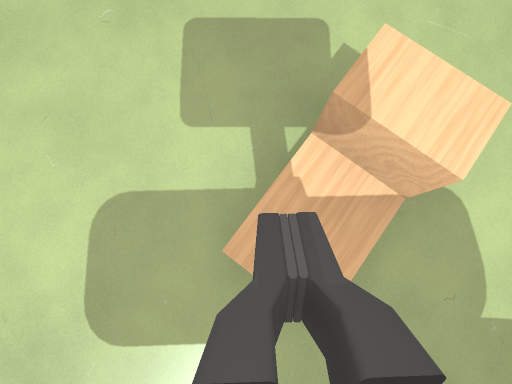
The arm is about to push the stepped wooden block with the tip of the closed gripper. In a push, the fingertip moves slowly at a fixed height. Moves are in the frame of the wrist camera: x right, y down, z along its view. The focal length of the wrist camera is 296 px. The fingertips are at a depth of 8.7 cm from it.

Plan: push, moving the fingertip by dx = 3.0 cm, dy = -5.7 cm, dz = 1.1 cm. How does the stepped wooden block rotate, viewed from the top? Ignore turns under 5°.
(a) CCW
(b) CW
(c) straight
b

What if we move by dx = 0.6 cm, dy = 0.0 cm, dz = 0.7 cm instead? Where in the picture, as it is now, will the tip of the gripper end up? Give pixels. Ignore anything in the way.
(302, 233)

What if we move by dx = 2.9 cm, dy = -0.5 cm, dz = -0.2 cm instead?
(386, 219)

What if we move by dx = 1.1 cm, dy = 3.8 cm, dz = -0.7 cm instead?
(330, 380)

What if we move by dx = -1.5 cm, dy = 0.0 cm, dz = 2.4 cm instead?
(240, 227)
